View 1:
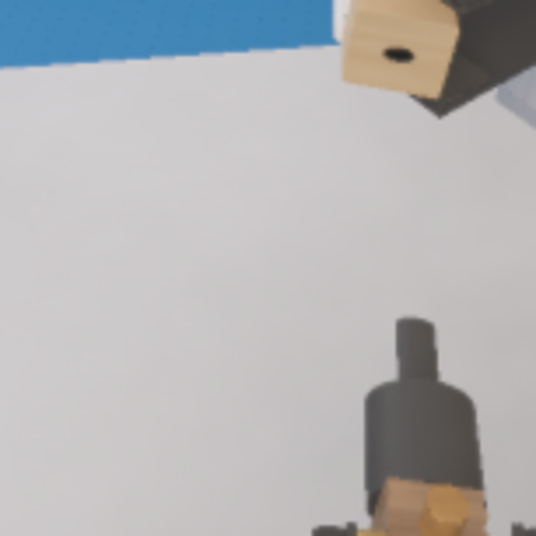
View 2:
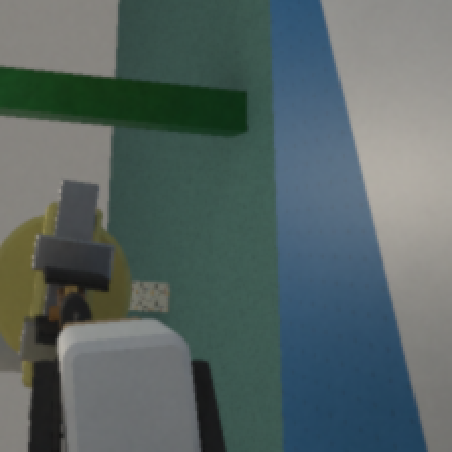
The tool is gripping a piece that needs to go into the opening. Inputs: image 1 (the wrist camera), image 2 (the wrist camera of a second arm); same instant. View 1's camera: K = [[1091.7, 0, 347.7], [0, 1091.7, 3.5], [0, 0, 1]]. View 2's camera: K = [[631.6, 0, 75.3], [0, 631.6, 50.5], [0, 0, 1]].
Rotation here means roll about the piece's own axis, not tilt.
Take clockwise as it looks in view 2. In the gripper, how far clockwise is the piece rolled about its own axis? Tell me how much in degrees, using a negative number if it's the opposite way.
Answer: -12

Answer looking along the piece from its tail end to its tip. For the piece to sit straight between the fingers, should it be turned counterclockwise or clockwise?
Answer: counterclockwise

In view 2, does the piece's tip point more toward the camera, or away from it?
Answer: toward
